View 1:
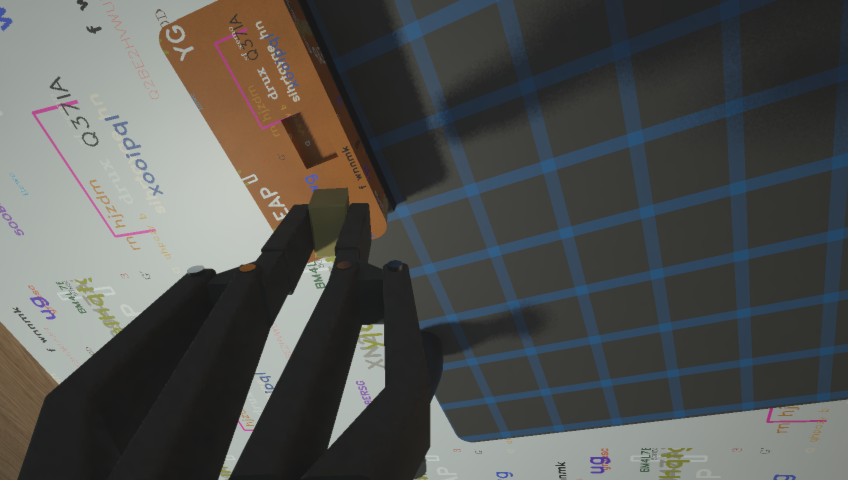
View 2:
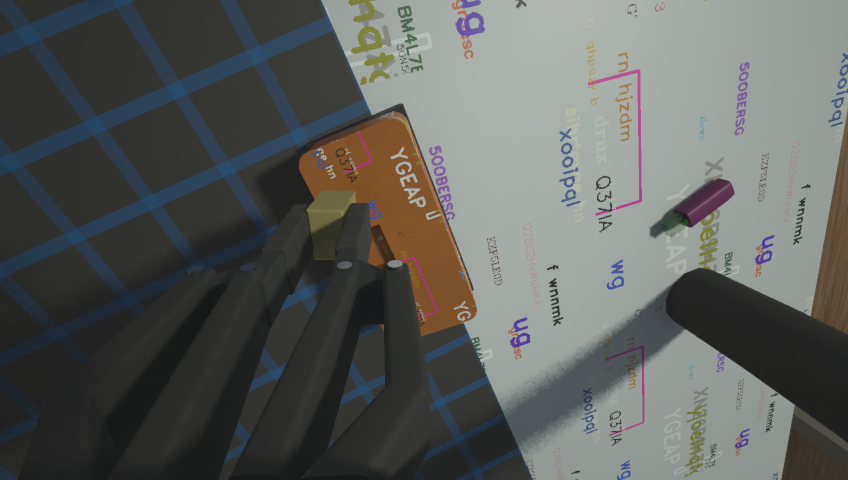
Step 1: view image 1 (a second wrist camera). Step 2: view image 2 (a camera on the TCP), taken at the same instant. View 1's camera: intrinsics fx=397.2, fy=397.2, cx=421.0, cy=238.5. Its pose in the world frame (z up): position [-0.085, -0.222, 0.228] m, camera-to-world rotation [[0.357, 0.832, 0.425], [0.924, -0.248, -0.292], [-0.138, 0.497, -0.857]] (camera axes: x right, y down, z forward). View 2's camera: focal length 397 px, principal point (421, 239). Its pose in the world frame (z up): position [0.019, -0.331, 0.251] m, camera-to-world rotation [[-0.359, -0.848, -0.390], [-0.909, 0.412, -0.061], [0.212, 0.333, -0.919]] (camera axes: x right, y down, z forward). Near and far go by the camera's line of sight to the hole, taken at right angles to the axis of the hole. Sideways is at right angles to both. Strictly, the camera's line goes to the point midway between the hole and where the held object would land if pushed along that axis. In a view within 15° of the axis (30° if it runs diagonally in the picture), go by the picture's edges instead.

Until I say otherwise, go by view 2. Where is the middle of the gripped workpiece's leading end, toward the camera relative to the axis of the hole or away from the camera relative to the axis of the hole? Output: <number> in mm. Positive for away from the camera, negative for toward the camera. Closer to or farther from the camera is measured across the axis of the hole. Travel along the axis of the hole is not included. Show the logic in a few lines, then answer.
View 2: leading end at (341, 213), hole at (374, 249)
View 1: leading end at (333, 211), hole at (310, 138)
Let g be the gap along the axis, d the offset away from view 2's camera, and s the offset to the right in view 2
s ≈ -20.7 mm
In view 2 it looks -14.2 mm out along the axis: 0.44 g + 0.89 d + 0.1 s = -14.2
In view 1 it looks 17.2 mm out along the axis: 0.3 g - 0.83 d + 0.47 s = 17.2
Solving: g = 22.0 mm, d = -24.5 mm
Answer: -24.5
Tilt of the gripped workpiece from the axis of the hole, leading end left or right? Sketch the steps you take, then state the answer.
Leading end at (341, 213)
20 mm back along its center line: (330, 231)
If it were straight, that would be at (334, 229)
The difference has a component of 3.6 px left
At about 2.38 px/mm, that's 3.6 / 2.38 = 1.5 mm
Its back end leans asin(1.5 / 20) = 4° that way, so its leading end points right
Answer: right
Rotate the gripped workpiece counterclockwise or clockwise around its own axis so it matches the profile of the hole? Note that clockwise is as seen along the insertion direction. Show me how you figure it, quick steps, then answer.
Across its leading end, its midline runs from (327, 213) to (355, 213)
Matched to the hole, that would run from (329, 217) to (354, 209)
So it's rolled about 20° clockwise
Answer: counterclockwise
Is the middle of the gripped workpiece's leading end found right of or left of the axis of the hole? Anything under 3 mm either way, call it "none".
left
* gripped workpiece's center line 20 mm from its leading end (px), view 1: (331, 227)
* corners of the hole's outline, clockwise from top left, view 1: (280, 120), (313, 106), (338, 156), (306, 169)
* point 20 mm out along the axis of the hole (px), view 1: (300, 148)
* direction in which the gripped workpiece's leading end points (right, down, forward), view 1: [-0.14, -0.40, 0.91]
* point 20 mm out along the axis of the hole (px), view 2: (370, 266)
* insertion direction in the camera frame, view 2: [-0.03, -0.41, 0.91]
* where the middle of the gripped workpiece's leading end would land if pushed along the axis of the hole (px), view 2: (348, 198)
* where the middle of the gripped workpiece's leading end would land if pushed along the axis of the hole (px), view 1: (340, 195)
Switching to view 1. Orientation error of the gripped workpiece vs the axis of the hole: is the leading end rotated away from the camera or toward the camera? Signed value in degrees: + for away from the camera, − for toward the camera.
5
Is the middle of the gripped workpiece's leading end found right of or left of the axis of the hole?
right
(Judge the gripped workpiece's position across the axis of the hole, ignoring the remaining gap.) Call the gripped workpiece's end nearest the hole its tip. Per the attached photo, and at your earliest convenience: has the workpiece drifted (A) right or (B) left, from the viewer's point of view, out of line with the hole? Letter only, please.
A
